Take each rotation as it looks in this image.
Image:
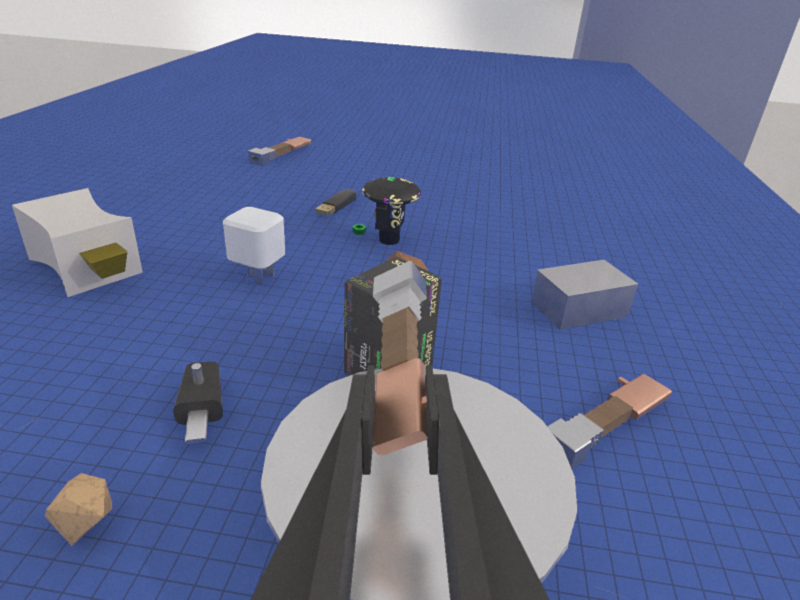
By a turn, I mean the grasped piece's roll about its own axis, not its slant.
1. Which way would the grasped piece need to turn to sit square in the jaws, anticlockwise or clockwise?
Clockwise
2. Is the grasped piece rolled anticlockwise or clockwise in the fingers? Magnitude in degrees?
Anticlockwise, 31°
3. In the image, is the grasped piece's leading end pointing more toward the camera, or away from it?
Away
